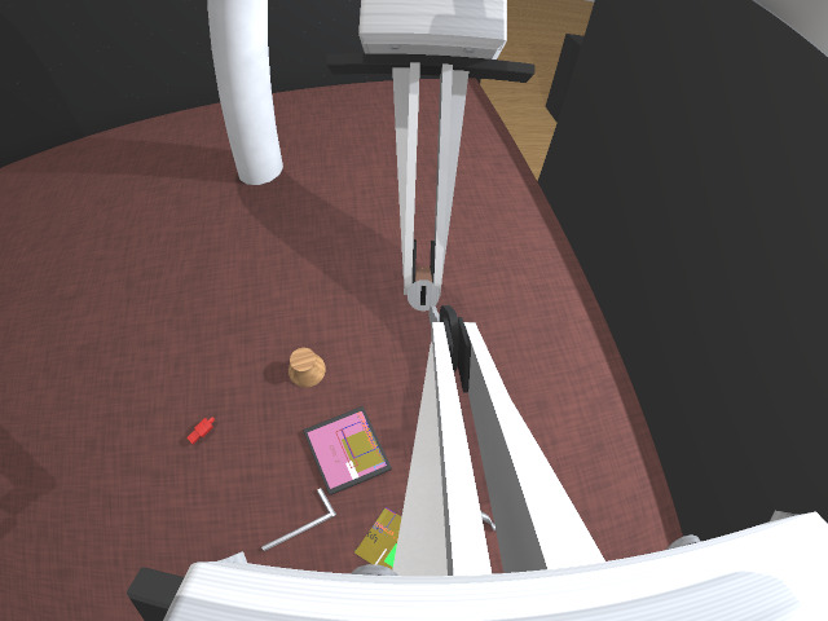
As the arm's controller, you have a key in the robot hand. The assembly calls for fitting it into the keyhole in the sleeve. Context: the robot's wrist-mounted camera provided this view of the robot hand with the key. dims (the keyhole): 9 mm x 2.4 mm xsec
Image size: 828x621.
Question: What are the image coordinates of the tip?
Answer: [431, 312]

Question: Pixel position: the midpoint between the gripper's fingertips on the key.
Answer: [451, 337]

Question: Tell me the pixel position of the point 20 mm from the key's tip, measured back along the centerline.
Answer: [439, 324]

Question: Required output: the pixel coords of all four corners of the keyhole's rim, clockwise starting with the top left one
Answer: [421, 285], [426, 285], [425, 305], [420, 305]

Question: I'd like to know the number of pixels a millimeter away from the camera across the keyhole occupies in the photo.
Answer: 2.2

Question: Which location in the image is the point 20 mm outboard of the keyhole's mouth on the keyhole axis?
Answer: [424, 307]

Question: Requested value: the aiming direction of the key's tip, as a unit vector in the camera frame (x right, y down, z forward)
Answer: [-0.13, -0.25, 0.96]

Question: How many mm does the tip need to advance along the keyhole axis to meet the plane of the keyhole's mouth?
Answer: Can't tell exactly from nearly end-on: roughly 0 to 9 mm. A look from the side would settle it.

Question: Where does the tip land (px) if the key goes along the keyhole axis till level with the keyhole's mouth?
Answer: [431, 312]

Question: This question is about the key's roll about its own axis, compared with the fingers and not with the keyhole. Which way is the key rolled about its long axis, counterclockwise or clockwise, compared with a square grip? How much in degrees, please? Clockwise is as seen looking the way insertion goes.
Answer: 0°

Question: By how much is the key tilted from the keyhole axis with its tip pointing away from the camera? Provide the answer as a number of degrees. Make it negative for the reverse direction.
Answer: 1

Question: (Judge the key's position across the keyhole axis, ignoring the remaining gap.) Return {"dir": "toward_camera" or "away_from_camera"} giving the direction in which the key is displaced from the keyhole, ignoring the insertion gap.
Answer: {"dir": "away_from_camera"}

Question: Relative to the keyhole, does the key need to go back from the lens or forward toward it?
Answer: Forward toward the lens, 8 mm.

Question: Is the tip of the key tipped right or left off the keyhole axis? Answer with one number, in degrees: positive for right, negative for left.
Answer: -8

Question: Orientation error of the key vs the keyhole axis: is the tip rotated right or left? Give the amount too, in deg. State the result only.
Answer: 8° left
